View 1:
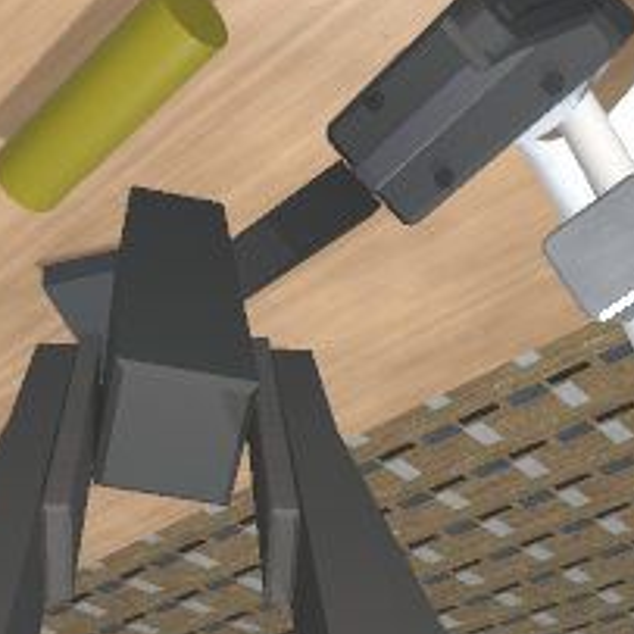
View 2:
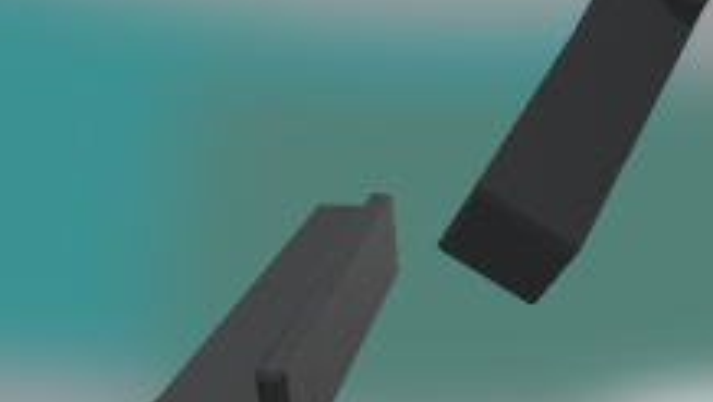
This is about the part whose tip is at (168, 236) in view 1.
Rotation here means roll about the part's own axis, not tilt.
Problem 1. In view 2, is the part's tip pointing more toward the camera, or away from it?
toward

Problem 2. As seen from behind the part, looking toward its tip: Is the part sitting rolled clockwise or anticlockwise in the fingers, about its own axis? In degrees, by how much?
10° clockwise

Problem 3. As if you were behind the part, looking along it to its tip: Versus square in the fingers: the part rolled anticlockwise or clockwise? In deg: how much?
10° clockwise
